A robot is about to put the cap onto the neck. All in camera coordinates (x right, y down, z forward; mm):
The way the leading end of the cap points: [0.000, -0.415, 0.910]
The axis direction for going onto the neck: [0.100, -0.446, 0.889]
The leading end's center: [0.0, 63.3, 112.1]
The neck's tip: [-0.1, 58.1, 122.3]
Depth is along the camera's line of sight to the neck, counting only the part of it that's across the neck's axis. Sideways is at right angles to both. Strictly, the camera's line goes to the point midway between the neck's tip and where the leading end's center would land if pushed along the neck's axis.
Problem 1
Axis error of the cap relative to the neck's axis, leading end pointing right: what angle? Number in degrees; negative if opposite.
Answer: -5.5

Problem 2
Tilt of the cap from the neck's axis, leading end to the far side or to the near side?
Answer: Far side

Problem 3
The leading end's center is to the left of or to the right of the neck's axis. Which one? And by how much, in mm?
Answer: Right, 1.3 mm
